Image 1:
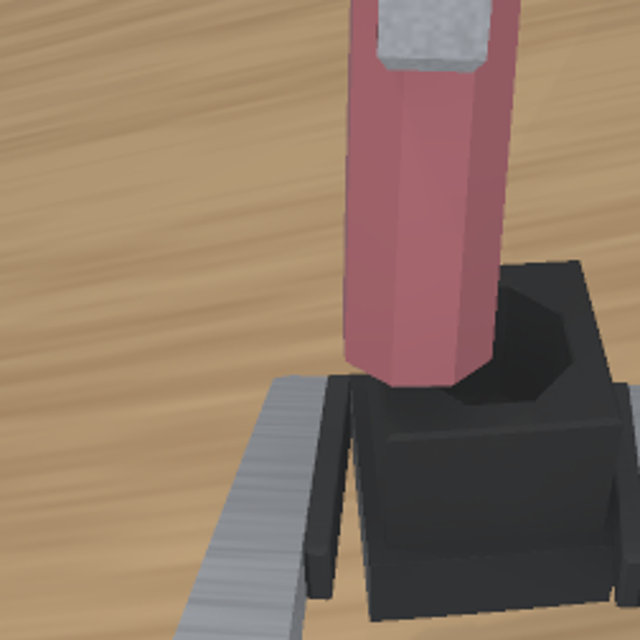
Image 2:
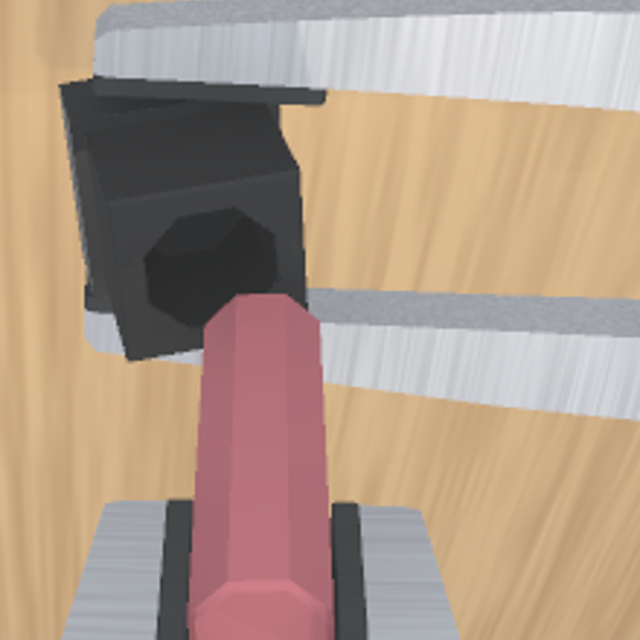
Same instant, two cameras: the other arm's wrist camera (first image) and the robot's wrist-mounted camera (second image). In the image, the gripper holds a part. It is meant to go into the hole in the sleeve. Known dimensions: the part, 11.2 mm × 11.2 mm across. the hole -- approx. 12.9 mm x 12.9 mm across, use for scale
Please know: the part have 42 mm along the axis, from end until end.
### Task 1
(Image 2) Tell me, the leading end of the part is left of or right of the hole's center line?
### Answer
right
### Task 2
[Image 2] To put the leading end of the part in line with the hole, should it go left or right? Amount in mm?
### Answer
left, 2.1 mm
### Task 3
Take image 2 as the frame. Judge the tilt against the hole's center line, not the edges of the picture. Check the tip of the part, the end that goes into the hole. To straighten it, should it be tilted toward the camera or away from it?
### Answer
Toward the camera
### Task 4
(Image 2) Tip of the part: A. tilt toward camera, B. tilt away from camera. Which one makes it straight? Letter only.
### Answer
A
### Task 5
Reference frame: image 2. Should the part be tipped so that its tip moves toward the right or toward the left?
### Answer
Its tip should move toward the left.
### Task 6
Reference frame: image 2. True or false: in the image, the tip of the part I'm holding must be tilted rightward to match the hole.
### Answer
False
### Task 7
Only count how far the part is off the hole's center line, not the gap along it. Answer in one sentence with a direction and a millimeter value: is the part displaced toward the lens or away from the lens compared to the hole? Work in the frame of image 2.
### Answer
It is displaced 7.3 mm away from the lens.
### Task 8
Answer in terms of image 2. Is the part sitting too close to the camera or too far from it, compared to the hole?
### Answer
Too far
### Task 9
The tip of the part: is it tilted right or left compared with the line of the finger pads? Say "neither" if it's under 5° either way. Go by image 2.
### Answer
neither
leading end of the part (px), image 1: (415, 349)
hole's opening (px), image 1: (489, 342)
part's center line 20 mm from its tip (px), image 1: (427, 112)
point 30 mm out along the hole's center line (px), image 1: (515, 35)
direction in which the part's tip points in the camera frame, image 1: [-0.05, 0.88, 0.48]
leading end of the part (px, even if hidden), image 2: (263, 339)
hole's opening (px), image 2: (212, 270)
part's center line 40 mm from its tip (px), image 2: (261, 621)
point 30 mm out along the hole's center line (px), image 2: (285, 461)
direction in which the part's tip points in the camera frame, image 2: [0.02, -0.55, 0.84]
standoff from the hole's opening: 3.8 mm
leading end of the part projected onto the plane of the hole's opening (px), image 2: (254, 318)
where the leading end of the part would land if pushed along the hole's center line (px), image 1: (414, 381)
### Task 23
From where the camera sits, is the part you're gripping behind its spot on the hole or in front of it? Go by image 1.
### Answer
In front
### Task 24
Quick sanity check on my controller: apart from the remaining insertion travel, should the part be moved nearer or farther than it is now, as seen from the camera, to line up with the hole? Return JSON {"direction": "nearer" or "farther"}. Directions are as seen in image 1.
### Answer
{"direction": "farther"}
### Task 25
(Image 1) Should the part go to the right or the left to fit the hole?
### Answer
It should go to the right.
